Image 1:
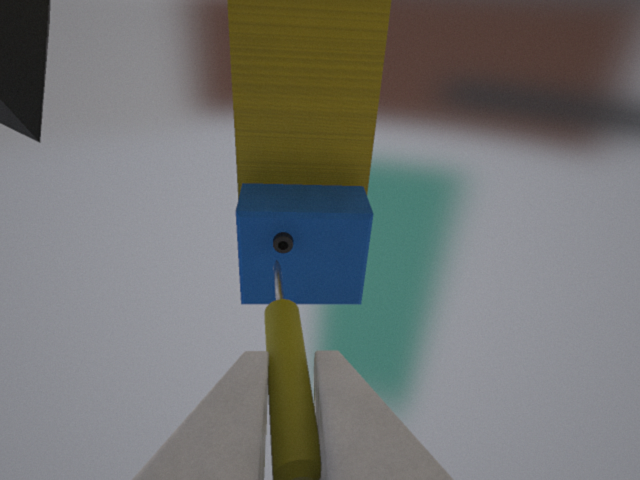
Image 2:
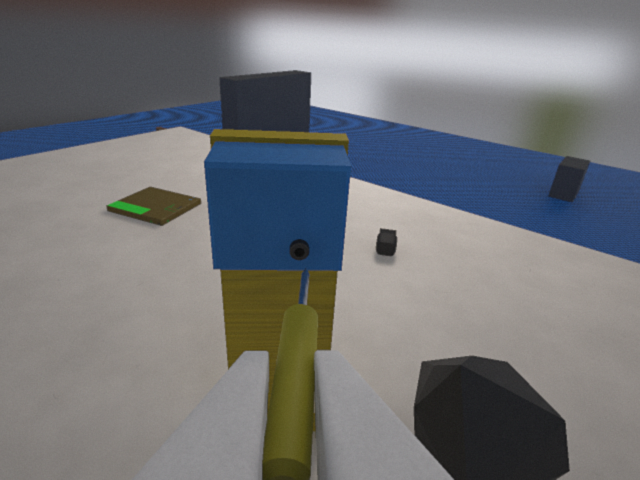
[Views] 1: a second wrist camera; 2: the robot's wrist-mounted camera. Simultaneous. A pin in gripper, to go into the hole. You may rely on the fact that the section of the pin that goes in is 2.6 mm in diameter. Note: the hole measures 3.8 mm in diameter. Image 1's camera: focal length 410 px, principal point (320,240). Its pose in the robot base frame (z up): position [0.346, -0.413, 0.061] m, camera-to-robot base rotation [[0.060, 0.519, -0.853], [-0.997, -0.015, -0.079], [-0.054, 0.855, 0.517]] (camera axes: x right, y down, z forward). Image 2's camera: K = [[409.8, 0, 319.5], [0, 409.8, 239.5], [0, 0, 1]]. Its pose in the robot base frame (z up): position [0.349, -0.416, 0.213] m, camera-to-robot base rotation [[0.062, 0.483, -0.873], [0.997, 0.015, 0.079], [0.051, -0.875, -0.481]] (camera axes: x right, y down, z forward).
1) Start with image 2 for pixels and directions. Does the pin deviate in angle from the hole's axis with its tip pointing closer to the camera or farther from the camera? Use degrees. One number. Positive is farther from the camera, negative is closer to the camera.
+1

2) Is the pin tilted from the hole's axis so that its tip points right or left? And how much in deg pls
Right, 5°

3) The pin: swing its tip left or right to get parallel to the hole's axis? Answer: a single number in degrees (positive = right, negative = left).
-5
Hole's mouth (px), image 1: (283,245)
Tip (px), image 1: (276,260)
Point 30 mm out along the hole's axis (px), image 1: (281,300)
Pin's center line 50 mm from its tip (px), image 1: (289,383)
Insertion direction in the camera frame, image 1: [-0.06, -0.52, 0.85]
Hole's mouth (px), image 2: (299,252)
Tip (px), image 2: (306,268)
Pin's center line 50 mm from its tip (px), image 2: (293,385)
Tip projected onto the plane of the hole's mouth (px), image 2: (305,253)
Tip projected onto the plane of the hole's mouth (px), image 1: (277,244)

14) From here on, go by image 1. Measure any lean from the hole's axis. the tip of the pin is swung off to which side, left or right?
left

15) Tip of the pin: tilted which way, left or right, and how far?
5° to the left
